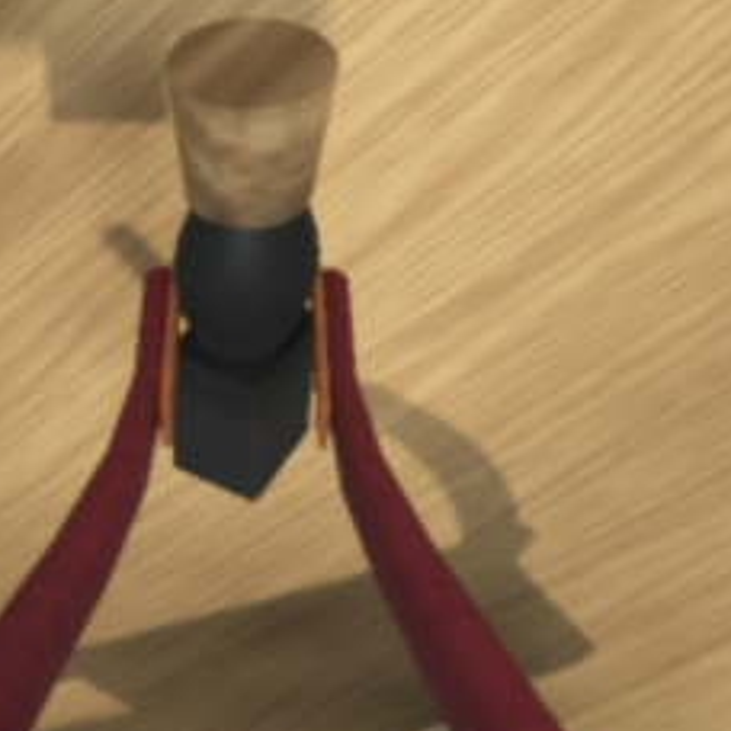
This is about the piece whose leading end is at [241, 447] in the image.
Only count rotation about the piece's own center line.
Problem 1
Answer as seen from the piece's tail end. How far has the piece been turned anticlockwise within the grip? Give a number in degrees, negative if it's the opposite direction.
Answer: -29

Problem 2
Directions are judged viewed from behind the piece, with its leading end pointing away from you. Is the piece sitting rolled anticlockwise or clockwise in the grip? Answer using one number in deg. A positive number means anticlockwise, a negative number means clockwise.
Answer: -29

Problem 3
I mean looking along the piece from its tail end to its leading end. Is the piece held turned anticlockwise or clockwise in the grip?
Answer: Clockwise
